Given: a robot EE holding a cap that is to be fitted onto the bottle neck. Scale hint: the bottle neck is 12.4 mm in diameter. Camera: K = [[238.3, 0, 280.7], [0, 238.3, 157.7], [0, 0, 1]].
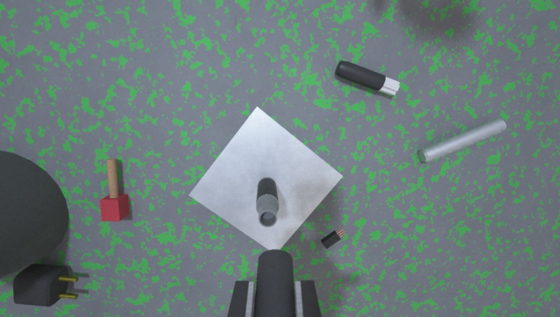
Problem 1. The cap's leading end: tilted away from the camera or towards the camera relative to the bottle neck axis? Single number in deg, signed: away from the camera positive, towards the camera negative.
-21

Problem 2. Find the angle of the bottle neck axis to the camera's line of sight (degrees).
26

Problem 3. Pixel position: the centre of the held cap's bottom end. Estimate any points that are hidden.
[275, 259]

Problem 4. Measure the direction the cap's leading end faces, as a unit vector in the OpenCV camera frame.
[-0.01, -0.54, 0.84]

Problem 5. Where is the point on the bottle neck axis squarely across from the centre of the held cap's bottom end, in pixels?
[268, 251]

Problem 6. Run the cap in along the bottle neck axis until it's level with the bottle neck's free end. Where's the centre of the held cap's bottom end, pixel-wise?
[273, 225]

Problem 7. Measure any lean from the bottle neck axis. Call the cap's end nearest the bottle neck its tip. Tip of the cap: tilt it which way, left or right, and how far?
4° to the left

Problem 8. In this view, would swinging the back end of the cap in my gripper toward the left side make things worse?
Yes

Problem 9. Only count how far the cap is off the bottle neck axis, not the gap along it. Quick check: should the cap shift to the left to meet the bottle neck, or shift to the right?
It should shift to the left.

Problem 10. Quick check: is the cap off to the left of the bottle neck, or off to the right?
It's off to the right.

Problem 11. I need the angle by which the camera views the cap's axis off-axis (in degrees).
56

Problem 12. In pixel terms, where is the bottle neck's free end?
[267, 218]

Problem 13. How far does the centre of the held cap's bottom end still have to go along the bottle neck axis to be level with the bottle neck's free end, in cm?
3.62 cm

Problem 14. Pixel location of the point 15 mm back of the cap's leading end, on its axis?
[275, 289]

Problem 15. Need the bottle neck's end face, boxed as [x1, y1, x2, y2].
[258, 210, 277, 227]

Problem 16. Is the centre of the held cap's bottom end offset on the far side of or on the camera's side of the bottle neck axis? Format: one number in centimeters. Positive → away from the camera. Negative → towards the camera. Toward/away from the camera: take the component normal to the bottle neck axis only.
+0.53

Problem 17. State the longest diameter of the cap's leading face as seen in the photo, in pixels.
34

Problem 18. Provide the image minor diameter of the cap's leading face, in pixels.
21
